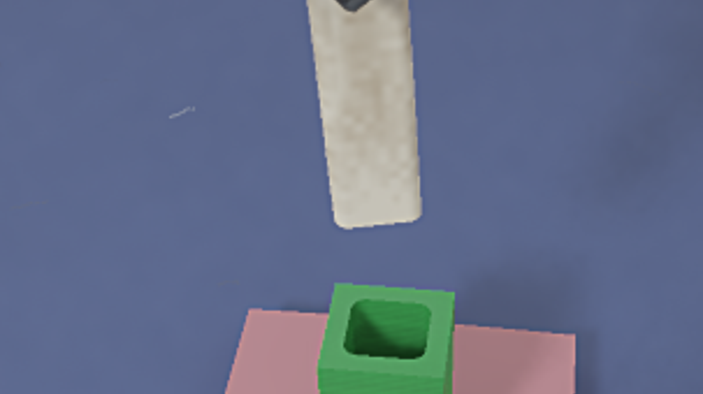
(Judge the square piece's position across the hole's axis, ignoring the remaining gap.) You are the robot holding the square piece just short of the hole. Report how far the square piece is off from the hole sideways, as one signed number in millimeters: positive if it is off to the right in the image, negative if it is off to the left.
-1 mm
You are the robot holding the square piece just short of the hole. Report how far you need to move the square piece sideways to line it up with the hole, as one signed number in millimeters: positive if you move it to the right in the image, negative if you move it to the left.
+1 mm
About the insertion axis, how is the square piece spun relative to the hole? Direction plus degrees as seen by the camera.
CCW 14°
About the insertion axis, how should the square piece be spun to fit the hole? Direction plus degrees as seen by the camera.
CW 14°
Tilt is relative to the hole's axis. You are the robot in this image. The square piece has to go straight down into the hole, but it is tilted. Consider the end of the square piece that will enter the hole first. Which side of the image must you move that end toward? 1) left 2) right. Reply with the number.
1
